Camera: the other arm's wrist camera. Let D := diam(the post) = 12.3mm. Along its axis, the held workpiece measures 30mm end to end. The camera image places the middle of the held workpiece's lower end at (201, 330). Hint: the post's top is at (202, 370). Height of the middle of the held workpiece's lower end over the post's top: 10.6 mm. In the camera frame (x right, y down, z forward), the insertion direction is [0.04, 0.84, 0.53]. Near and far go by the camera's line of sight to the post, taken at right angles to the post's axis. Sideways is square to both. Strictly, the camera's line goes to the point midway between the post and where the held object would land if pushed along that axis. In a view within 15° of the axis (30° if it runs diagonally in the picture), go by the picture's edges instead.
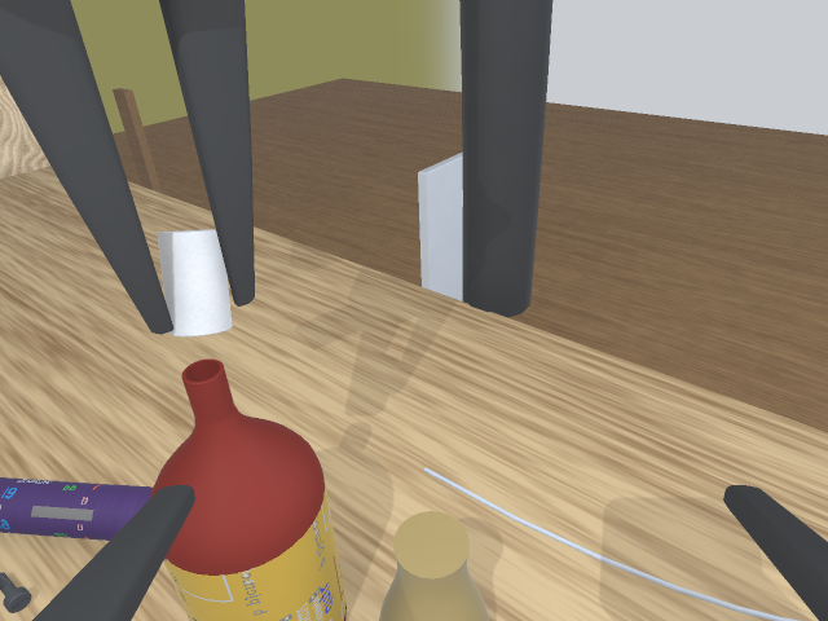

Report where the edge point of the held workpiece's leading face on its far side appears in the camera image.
(197, 325)

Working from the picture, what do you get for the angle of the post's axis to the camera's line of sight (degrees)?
55

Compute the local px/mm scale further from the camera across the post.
1.9

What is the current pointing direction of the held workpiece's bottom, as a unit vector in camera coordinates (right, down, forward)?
[0.04, 0.98, 0.18]

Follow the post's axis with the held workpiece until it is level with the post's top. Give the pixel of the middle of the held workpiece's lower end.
(209, 358)

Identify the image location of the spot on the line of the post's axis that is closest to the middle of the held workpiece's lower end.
(194, 342)

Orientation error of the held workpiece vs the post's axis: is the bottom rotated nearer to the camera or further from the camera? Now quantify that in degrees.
20° nearer

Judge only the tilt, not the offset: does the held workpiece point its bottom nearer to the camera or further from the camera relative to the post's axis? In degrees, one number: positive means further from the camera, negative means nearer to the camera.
-20

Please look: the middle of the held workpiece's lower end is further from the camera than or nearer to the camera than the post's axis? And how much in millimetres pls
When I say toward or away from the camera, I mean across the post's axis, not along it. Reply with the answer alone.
5.6 mm further

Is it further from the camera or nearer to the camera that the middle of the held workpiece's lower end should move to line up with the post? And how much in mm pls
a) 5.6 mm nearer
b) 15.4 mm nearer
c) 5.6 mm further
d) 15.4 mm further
a

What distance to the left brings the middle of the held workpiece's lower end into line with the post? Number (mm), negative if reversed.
+2.8

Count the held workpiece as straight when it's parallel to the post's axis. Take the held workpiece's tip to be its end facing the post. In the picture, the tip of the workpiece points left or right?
left
